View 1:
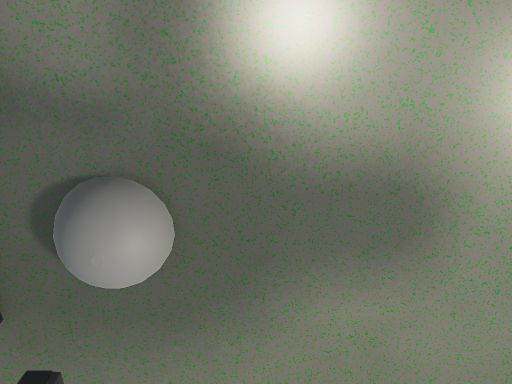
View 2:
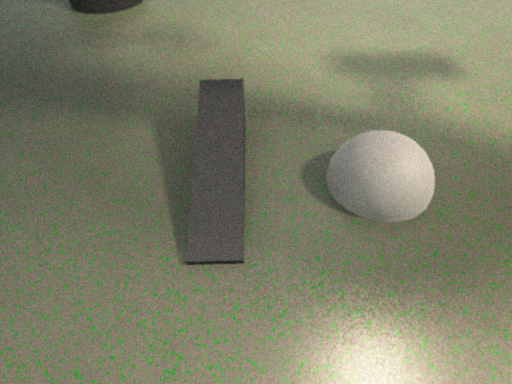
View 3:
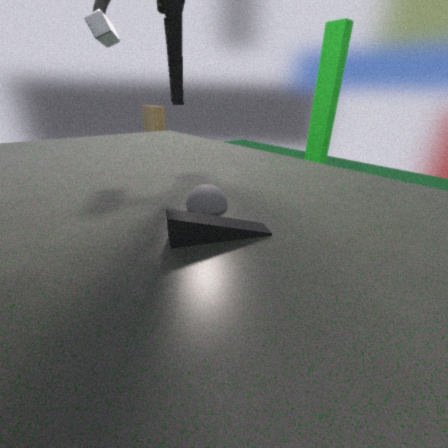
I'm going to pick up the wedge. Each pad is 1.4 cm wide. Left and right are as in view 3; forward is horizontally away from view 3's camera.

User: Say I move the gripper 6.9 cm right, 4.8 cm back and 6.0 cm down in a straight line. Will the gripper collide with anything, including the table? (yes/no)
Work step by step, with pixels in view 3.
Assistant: Path of the gripper's tip: (176, 103) to (221, 151)
Height above the table: 13.3 cm to 7.3 cm
Nothing is in the way.
Answer: no
